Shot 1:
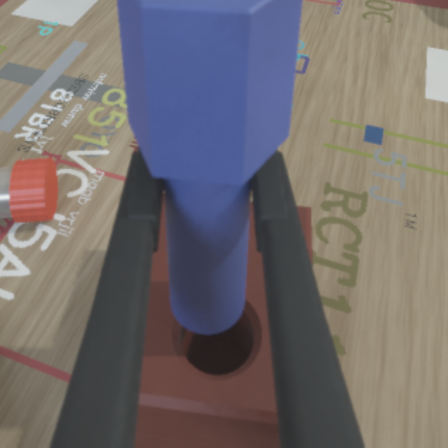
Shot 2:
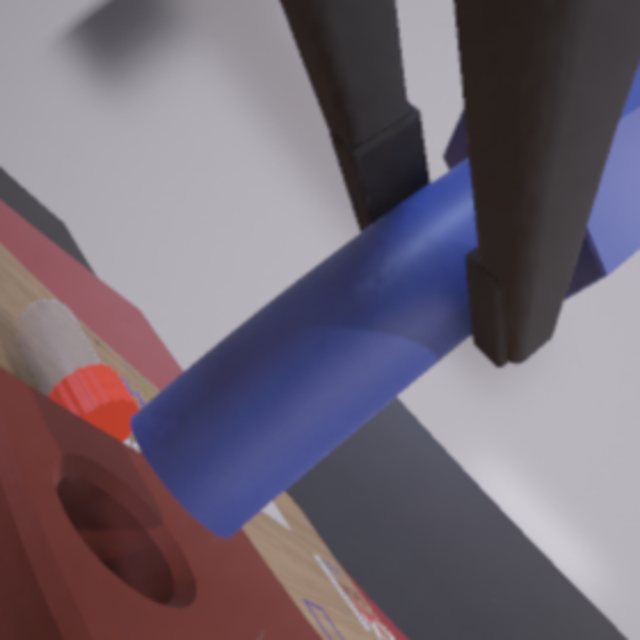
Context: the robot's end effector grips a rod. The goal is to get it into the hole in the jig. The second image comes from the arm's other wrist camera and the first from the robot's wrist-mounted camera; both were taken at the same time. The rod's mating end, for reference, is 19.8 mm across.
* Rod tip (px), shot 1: [207, 297]
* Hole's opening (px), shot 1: [216, 331]
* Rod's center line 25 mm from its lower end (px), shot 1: [207, 234]
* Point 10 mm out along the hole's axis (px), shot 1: [216, 311]
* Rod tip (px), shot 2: [181, 476]
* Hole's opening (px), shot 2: [127, 529]
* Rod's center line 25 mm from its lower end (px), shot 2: [329, 352]
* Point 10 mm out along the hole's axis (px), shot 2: [181, 475]
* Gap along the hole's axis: 8.5 mm
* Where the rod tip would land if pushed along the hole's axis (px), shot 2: [137, 519]
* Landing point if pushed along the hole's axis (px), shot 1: [207, 314]
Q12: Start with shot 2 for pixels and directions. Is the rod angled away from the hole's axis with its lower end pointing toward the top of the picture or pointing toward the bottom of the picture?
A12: Up
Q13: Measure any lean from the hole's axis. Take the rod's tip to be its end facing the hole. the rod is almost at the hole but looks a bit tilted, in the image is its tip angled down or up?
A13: its tip is angled up.
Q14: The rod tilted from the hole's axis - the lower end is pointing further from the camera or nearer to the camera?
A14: Nearer
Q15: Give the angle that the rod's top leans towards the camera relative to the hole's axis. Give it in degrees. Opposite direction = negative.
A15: -3
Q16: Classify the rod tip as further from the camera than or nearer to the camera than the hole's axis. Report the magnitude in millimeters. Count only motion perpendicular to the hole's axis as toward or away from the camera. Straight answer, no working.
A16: Further, 5.2 mm
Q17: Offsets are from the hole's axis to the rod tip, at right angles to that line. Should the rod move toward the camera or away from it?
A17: toward
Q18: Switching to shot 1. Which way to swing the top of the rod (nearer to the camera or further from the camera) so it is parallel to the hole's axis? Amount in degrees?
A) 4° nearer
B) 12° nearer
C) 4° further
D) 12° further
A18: A
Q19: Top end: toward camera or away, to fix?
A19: toward
